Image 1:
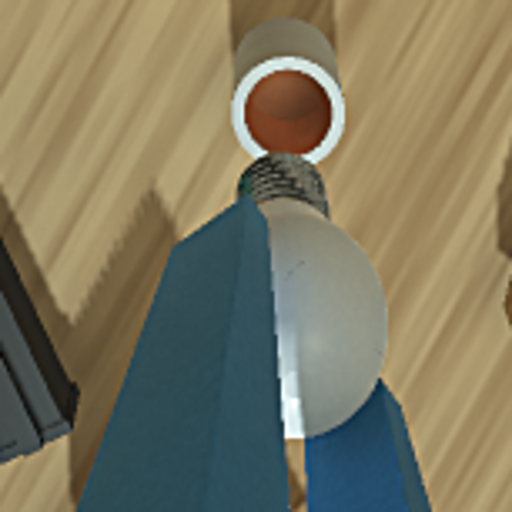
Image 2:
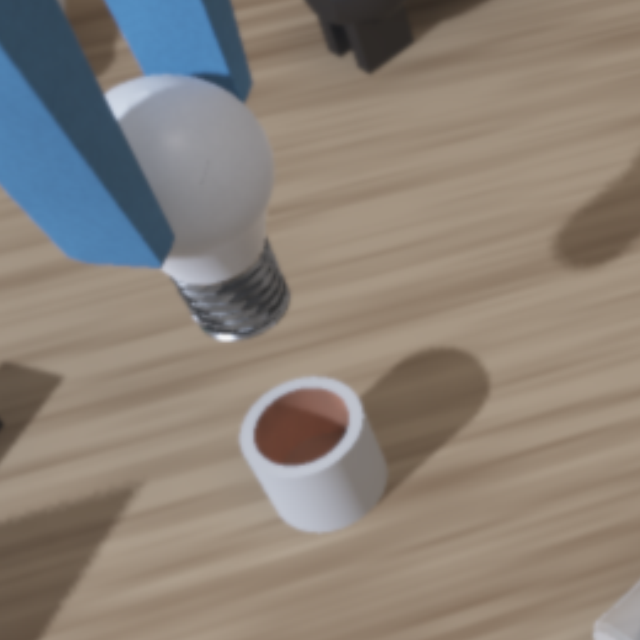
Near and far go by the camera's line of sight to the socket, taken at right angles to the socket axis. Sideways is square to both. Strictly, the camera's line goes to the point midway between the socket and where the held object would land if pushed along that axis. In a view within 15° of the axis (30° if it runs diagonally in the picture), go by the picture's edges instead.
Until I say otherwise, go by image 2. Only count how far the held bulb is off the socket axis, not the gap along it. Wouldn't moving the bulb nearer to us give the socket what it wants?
Yes

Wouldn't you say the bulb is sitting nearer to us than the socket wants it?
No

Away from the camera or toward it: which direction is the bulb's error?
Away from the camera.
